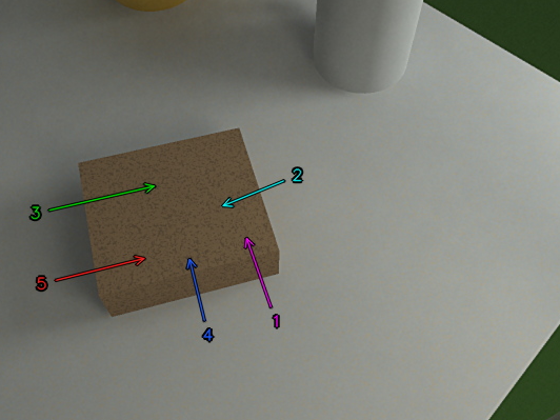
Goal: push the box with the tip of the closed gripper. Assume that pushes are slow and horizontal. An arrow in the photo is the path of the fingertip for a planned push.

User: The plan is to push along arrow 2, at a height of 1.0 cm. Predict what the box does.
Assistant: It slides along with almost no turn.

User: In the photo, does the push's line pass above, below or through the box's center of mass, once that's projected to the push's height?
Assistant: Through it

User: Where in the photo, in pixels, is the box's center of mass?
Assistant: [178, 218]

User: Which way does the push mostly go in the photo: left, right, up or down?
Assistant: left

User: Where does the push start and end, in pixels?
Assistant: From [283, 180] to [223, 205]
